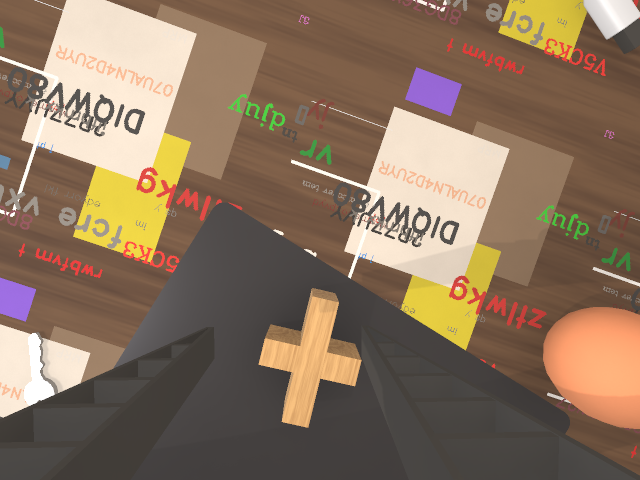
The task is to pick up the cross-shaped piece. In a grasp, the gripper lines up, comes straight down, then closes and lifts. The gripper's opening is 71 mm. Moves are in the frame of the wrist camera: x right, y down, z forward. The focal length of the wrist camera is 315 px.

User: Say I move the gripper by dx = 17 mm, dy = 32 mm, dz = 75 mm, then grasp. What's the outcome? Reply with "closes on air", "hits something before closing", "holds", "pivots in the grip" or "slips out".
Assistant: hits something before closing

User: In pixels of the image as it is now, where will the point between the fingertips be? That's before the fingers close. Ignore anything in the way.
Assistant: [322, 352]

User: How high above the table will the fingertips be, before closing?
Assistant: 7 mm
